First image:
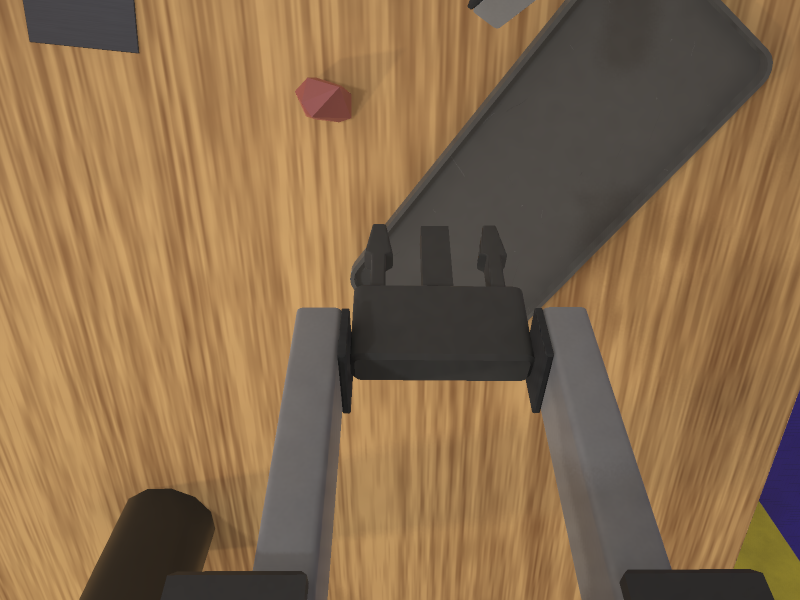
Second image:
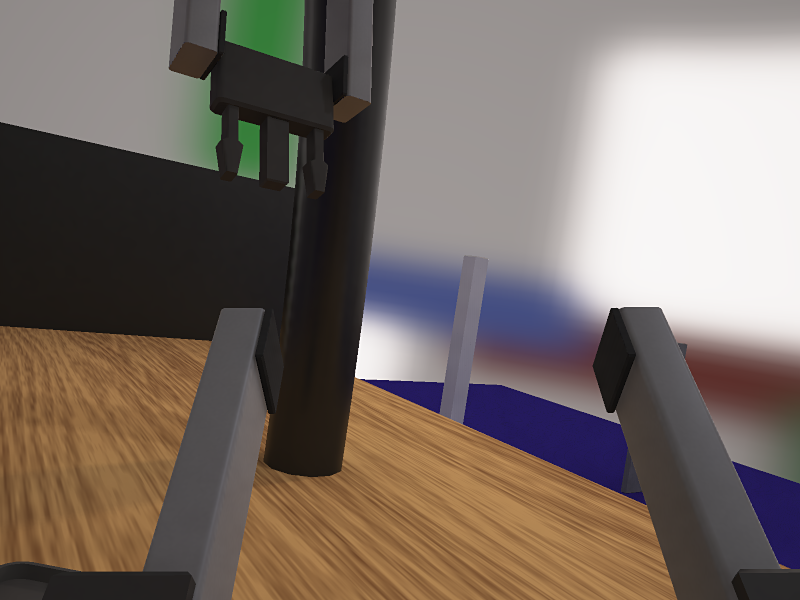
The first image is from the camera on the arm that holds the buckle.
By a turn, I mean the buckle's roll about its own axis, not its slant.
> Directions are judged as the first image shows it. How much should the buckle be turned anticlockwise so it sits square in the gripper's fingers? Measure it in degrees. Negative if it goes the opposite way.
1
